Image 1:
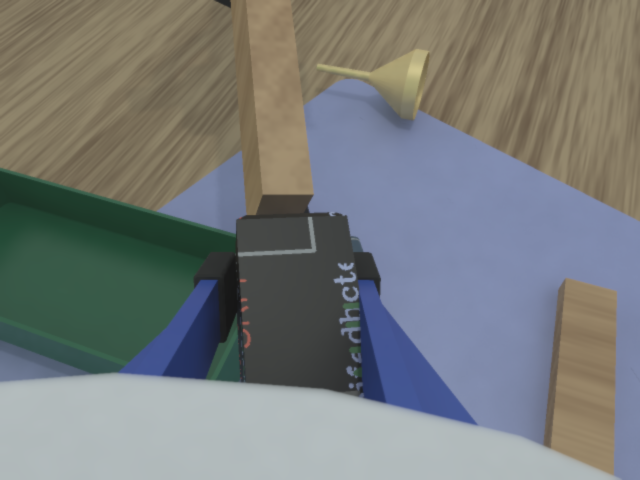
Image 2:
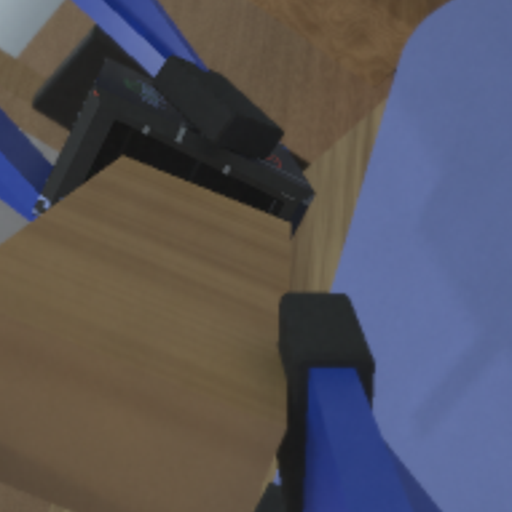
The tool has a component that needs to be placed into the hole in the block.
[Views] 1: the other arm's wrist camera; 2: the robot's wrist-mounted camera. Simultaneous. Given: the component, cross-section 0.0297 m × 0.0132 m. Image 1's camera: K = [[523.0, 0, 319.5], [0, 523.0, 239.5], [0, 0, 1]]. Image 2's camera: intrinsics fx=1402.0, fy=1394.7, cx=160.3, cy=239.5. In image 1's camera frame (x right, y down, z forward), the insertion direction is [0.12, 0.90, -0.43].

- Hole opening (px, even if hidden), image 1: [279, 250]
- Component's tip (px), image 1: [278, 217]
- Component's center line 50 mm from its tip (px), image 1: [264, 66]
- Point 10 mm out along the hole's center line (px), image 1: [276, 216]
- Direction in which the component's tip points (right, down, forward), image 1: [0.11, 0.94, -0.32]
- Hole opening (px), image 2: [179, 202]
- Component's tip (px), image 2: [191, 226]
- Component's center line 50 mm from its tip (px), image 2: [163, 279]
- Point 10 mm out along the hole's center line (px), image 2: [180, 212]
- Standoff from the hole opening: 11.2 mm
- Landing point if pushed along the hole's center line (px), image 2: [190, 213]
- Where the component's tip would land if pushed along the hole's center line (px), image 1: [282, 253]

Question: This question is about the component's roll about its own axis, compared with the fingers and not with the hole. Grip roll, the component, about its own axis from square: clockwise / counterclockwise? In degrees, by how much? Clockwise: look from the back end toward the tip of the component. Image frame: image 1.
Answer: Clockwise, 20.7°

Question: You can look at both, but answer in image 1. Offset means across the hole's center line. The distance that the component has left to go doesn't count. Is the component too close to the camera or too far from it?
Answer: Too far

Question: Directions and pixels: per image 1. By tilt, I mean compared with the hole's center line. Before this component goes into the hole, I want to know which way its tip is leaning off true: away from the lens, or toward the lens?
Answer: Away from the lens

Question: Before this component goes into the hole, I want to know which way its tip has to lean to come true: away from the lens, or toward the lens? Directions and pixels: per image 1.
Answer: Toward the lens

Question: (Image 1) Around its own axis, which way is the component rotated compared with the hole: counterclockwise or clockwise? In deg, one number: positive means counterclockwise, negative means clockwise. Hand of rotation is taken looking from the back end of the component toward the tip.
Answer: 5.1

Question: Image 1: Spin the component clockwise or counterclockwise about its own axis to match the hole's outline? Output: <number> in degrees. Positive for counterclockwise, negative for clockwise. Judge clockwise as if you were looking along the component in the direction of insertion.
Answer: -5.1

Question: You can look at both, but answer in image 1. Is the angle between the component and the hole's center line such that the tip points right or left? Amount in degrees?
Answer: Left, 0.3°

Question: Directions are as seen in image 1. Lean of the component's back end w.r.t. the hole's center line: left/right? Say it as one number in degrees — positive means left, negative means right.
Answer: -0.3
